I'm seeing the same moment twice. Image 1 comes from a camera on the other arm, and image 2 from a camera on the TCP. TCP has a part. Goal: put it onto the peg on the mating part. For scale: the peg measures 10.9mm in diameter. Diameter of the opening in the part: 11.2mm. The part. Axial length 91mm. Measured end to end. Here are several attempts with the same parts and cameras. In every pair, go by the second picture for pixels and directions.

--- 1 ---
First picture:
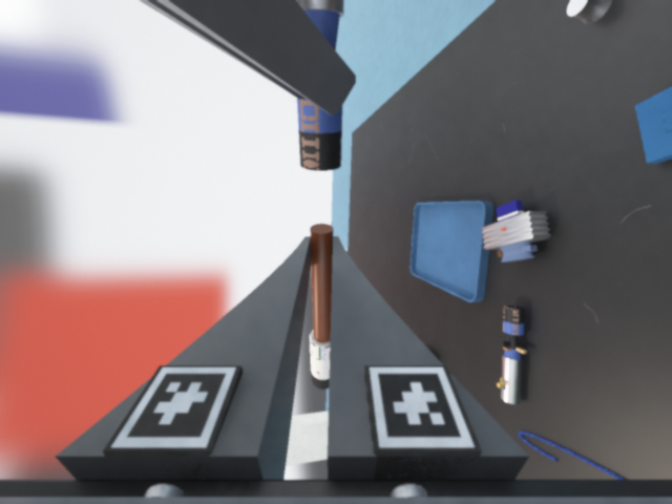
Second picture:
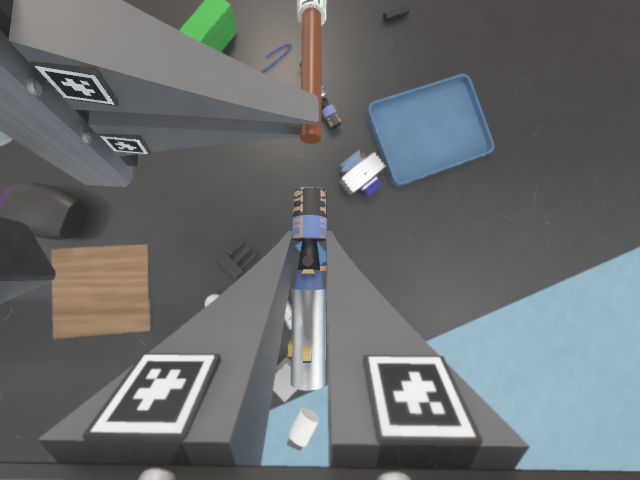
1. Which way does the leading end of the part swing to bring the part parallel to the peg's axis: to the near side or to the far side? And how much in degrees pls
0°
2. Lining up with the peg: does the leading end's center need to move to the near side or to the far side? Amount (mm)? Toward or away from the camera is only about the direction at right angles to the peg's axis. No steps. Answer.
0 mm
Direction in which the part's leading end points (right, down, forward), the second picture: [0.01, -0.99, 0.13]
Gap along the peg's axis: 29 mm

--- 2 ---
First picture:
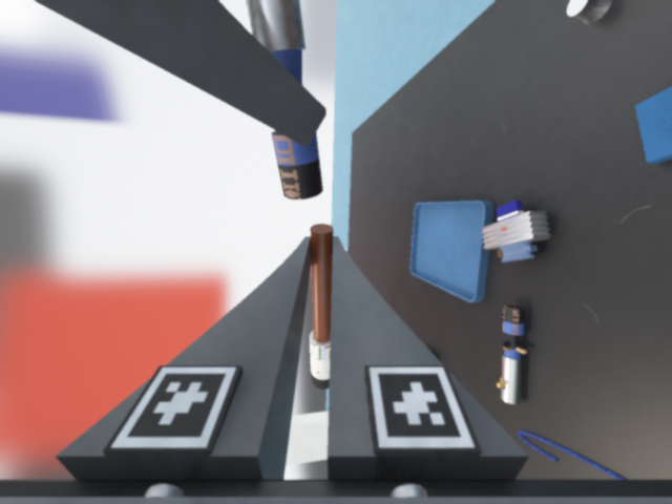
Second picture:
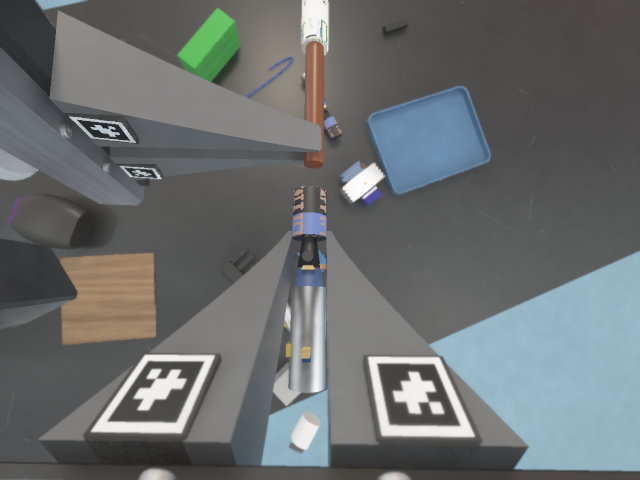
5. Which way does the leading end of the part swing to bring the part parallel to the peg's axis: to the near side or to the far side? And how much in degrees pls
Near side, 6°
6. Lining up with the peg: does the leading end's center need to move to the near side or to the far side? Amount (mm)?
Far side, 8 mm
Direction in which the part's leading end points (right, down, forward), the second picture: [0.01, -0.97, 0.23]
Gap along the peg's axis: 18 mm

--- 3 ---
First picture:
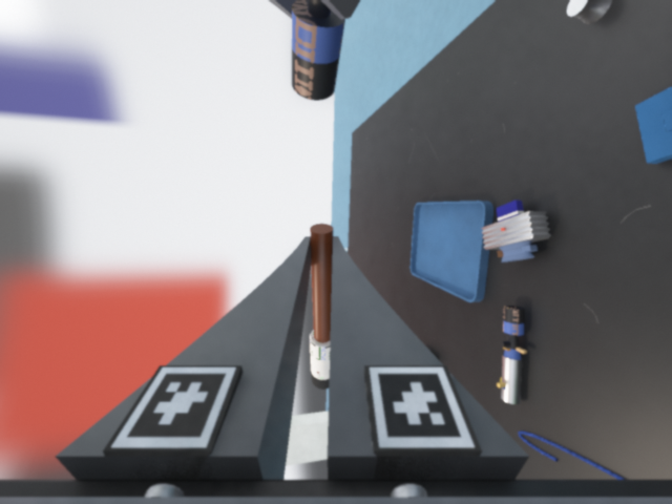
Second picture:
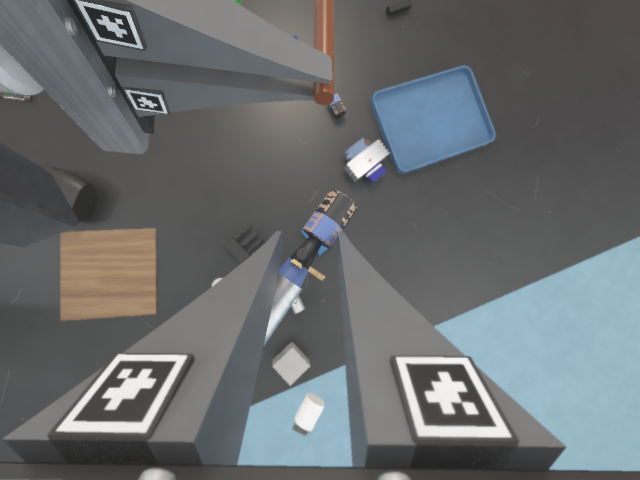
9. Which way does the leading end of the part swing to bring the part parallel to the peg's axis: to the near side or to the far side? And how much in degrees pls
Near side, 5°
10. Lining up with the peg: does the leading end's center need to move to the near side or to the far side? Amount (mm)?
Near side, 1 mm
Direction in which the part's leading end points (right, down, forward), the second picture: [0.56, -0.81, 0.16]
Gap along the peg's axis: 57 mm

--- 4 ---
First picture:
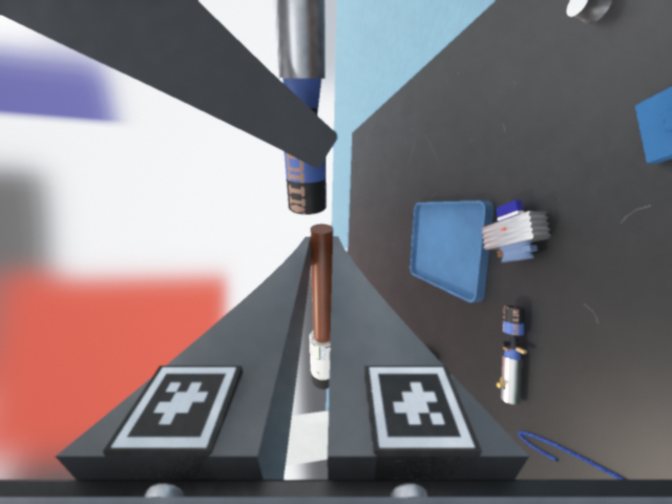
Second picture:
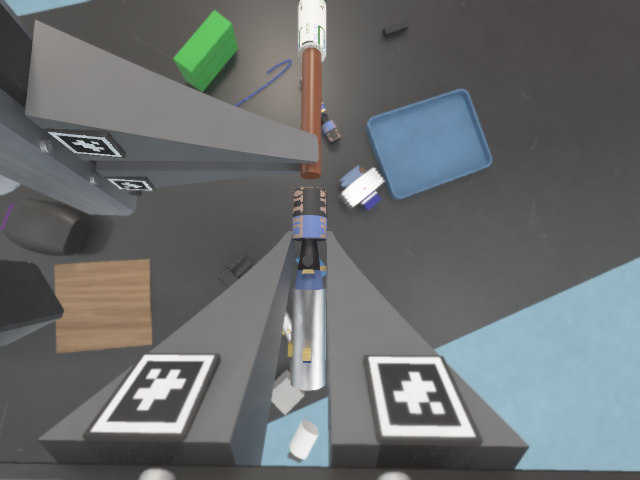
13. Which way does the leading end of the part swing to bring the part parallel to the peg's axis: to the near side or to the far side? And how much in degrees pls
0°
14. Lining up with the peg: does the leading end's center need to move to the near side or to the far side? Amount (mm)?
Far side, 6 mm
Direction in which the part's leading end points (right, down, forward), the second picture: [0.01, -0.99, 0.13]
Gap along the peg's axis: 11 mm

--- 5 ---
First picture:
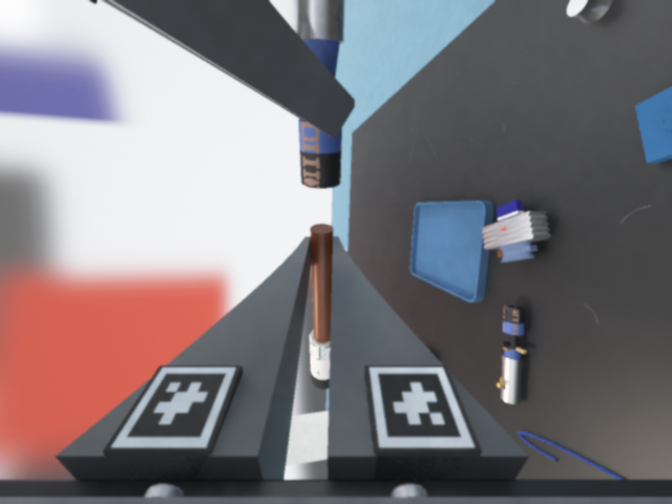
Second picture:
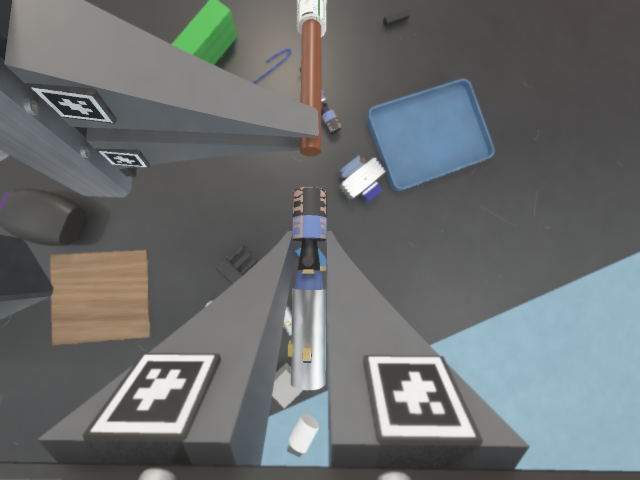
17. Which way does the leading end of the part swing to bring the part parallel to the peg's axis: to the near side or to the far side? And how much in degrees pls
0°
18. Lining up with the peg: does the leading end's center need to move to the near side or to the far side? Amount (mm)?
0 mm
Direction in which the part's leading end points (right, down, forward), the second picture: [0.00, -0.99, 0.12]
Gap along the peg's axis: 21 mm
